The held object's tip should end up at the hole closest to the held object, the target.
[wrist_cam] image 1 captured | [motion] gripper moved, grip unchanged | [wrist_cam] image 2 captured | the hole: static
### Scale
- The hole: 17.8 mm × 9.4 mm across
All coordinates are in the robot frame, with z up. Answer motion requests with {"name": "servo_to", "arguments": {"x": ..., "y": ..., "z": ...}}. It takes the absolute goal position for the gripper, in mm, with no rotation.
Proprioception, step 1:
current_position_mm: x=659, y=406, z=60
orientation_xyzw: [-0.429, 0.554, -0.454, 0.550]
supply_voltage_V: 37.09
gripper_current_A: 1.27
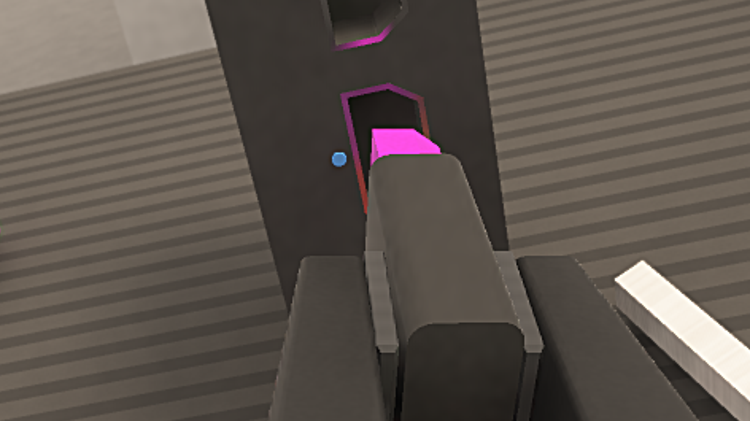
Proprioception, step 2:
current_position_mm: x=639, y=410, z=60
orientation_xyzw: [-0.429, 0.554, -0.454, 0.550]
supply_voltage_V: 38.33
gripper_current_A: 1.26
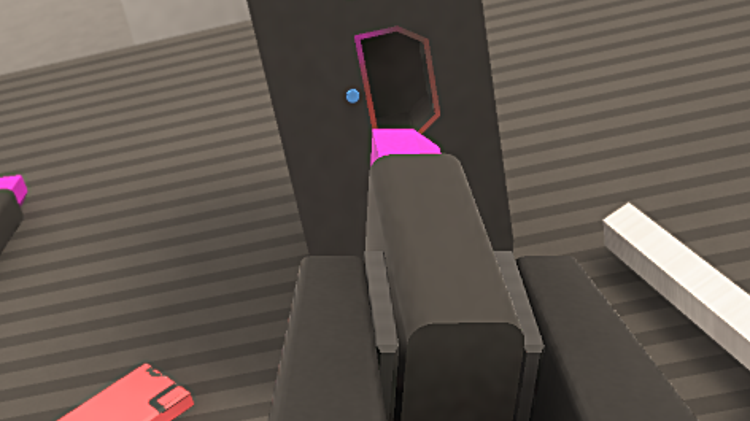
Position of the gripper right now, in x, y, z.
x=639, y=410, z=60
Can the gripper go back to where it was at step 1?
{"name": "servo_to", "arguments": {"x": 659, "y": 406, "z": 60}}
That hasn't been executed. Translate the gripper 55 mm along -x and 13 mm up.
{"name": "servo_to", "arguments": {"x": 584, "y": 410, "z": 73}}
